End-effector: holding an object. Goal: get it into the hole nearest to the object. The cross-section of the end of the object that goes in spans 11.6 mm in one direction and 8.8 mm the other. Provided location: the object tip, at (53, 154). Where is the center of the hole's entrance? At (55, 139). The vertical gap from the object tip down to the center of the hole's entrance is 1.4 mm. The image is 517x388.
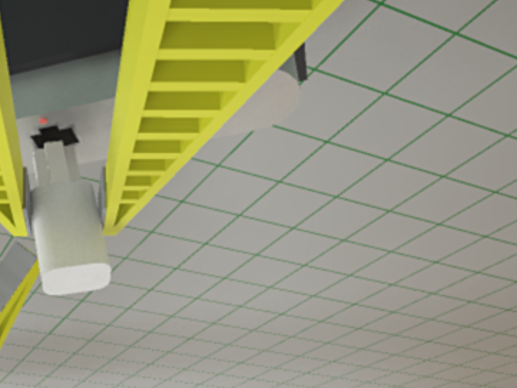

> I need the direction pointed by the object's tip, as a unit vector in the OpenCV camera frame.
[-0.17, -0.83, 0.53]
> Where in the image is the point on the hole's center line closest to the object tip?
(54, 143)
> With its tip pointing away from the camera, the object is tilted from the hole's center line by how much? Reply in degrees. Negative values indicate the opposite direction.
5.4
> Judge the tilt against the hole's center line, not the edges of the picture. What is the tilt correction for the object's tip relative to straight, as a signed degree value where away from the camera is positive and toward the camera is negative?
-5.4°
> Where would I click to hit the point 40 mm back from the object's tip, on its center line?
(75, 274)
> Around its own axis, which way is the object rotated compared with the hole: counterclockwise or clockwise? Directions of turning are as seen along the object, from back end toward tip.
clockwise
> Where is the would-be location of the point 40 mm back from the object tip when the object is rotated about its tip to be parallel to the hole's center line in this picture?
(47, 282)
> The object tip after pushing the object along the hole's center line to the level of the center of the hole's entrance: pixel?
(53, 150)
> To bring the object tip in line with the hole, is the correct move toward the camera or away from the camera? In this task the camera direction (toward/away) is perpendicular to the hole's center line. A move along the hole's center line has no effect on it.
toward
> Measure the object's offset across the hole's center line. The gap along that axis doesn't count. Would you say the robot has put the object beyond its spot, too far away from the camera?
Yes
